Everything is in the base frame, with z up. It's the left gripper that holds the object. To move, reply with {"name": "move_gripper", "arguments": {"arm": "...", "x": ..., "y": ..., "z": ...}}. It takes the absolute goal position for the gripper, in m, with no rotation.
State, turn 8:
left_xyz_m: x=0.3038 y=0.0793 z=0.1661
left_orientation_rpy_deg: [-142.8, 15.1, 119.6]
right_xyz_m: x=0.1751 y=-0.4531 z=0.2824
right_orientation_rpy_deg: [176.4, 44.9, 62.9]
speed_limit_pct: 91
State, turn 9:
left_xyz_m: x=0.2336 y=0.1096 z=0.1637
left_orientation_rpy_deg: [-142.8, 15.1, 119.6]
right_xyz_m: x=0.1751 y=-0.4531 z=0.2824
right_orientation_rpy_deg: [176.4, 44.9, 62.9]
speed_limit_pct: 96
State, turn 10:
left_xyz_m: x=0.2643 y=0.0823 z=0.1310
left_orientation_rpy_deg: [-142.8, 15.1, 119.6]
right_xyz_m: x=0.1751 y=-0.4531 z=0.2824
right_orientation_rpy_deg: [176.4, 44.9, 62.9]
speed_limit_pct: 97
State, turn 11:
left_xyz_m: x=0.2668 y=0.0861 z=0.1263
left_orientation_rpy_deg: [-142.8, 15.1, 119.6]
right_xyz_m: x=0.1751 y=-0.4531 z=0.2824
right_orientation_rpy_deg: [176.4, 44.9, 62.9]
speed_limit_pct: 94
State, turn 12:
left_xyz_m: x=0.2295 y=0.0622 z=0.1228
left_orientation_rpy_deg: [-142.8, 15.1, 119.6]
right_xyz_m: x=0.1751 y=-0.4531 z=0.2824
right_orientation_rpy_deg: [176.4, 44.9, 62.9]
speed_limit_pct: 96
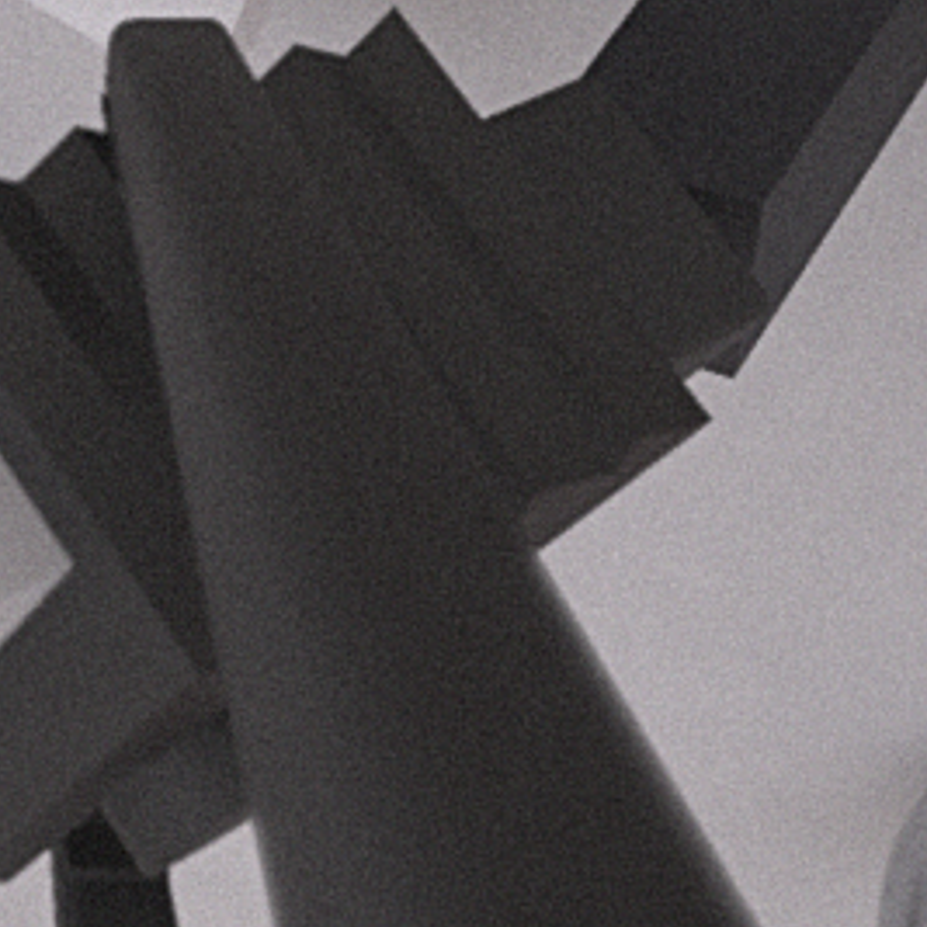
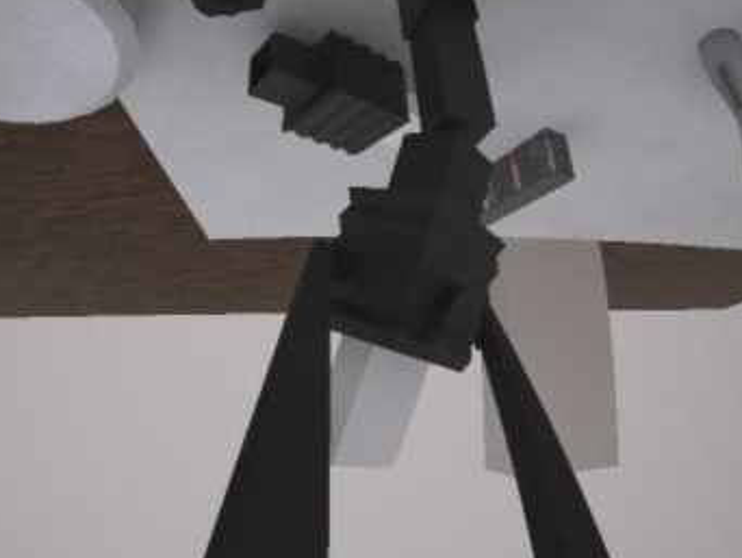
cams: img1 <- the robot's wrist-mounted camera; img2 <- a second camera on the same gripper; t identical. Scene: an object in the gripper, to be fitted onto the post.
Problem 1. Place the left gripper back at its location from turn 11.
{"name": "move_gripper", "arguments": {"arm": "left", "x": 0.2668, "y": 0.0861, "z": 0.1263}}
